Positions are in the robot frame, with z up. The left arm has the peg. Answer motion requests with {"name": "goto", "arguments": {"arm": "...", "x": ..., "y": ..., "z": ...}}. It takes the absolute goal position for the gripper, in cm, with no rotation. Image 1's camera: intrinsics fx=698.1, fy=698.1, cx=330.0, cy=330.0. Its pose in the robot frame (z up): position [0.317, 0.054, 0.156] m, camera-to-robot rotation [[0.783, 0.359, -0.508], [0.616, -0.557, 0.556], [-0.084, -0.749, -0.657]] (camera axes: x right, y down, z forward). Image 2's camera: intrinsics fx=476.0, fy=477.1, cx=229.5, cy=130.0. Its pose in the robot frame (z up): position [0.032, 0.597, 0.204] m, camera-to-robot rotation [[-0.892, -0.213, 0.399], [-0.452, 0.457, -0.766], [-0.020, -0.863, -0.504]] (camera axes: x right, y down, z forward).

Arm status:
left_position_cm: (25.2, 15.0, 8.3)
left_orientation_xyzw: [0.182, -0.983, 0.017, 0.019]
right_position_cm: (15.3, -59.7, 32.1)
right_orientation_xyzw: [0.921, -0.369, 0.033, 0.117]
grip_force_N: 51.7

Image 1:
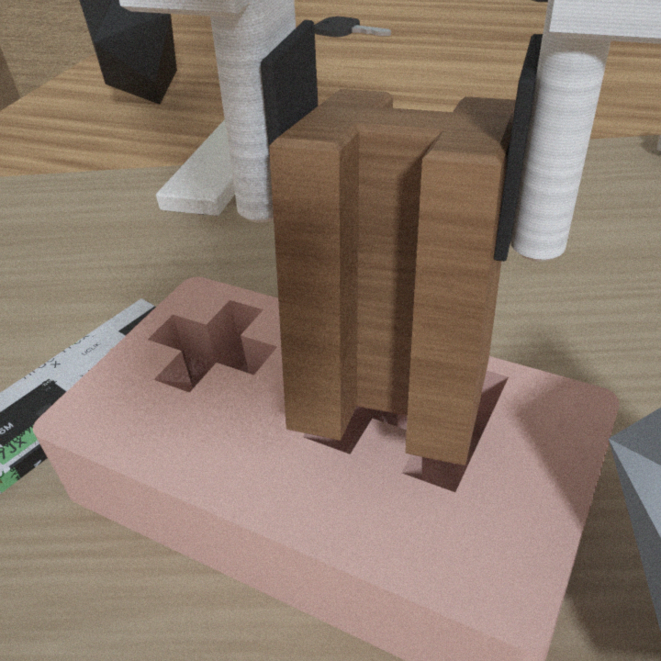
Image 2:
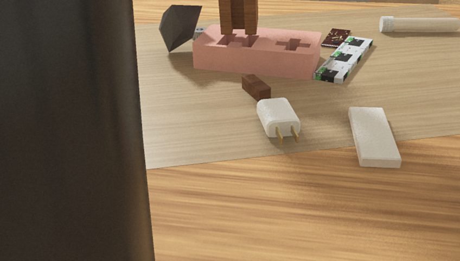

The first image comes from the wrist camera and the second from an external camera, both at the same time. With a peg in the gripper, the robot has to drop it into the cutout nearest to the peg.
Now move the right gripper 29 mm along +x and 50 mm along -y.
{"name": "goto", "arguments": {"arm": "right", "x": 18.2, "y": -64.7, "z": 32.1}}
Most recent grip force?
51.7 N
